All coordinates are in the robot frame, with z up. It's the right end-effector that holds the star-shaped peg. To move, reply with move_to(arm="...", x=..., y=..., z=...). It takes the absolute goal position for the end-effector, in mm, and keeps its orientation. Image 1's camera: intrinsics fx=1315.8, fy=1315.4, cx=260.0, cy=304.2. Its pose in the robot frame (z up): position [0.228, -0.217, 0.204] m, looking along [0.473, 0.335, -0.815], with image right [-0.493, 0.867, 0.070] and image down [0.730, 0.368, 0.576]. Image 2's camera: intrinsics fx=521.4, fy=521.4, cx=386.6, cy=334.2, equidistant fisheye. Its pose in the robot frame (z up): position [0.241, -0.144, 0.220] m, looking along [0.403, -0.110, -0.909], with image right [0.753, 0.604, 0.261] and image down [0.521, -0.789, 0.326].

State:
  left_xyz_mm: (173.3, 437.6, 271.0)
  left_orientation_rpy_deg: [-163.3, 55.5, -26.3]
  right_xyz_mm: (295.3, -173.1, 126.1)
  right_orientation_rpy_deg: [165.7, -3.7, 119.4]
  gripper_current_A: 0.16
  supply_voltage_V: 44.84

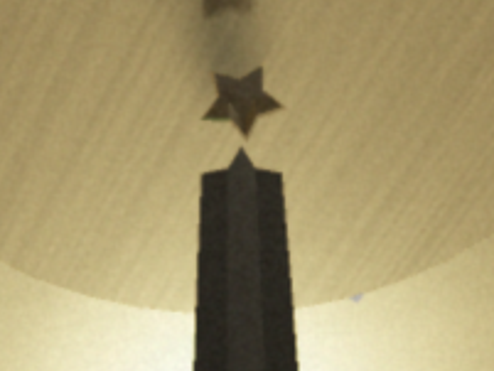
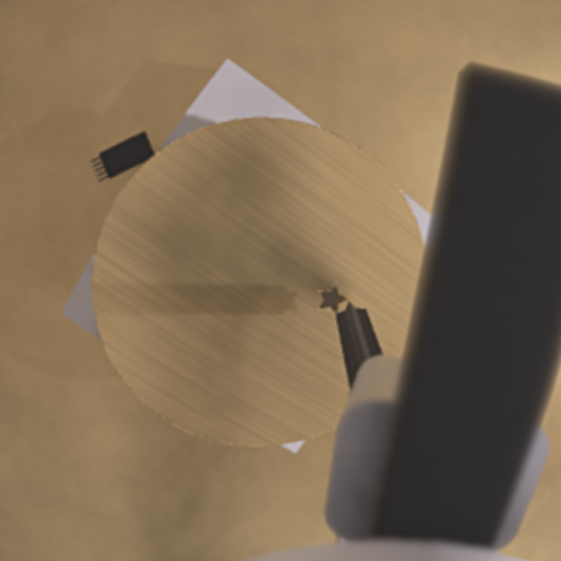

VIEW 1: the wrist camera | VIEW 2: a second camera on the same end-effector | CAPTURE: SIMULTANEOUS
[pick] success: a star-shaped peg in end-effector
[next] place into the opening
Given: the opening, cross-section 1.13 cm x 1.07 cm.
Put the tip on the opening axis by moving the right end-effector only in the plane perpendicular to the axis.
move_to(arm="right", x=291.0, y=-174.4, z=126.1)
